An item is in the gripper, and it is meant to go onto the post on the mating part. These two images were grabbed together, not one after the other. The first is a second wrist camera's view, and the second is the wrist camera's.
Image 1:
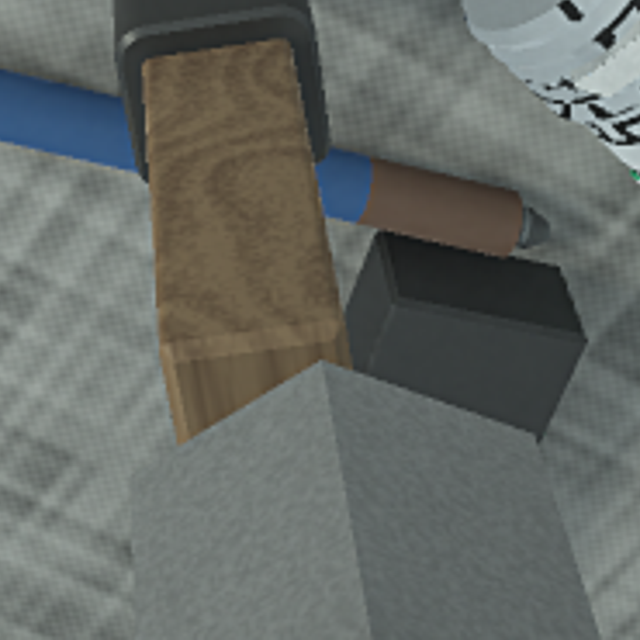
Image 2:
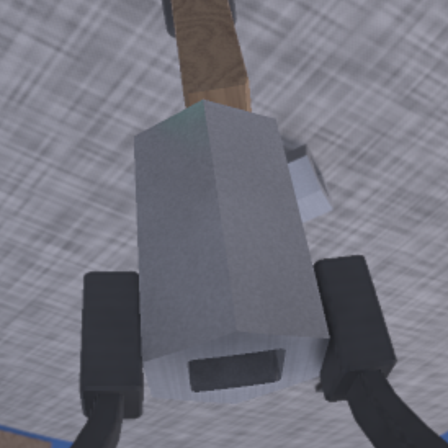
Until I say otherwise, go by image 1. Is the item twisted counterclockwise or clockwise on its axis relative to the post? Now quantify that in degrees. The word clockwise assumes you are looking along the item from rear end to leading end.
clockwise, 3°
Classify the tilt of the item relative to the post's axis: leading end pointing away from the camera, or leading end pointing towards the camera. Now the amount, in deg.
away, 4°
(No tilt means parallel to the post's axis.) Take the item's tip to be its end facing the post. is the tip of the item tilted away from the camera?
yes
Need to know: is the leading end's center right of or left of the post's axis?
right
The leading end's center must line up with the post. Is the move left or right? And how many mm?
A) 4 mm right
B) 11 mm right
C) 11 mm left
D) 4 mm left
D
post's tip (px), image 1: [264, 412]
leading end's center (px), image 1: [339, 542]
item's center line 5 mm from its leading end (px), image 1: [350, 604]
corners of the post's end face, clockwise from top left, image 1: [174, 362], [334, 340], [352, 461], [197, 482]
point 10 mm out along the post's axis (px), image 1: [279, 526]
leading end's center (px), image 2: [206, 153]
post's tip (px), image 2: [219, 110]
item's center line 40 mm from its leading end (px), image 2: [234, 357]
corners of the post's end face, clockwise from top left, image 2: [188, 93], [244, 84], [248, 125], [194, 134]
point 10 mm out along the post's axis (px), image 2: [225, 146]
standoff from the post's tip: 11 mm
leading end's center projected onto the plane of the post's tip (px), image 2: [200, 111]
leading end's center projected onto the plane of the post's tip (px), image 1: [317, 409]
